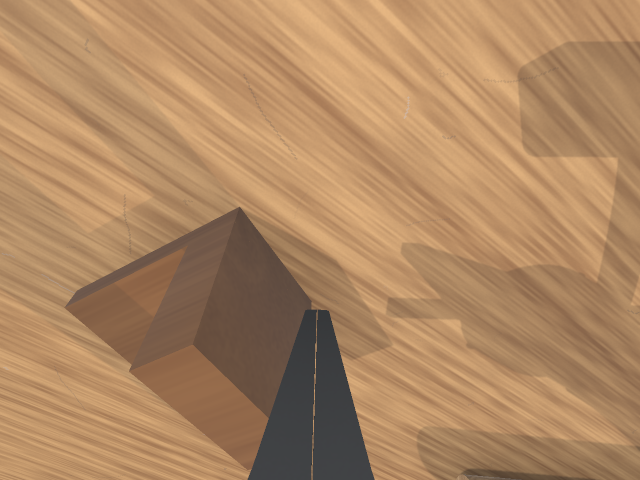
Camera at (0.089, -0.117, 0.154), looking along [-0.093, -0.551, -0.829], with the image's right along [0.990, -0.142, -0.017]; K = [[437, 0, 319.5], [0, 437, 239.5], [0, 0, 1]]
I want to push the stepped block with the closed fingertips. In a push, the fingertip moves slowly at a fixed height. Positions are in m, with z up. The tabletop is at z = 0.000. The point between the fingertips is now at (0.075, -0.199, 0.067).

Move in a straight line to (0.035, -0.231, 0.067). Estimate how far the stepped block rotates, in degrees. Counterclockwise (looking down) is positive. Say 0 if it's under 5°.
0

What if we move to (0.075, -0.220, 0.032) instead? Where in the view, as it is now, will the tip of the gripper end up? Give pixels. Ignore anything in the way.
(327, 291)

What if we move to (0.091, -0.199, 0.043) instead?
(369, 256)
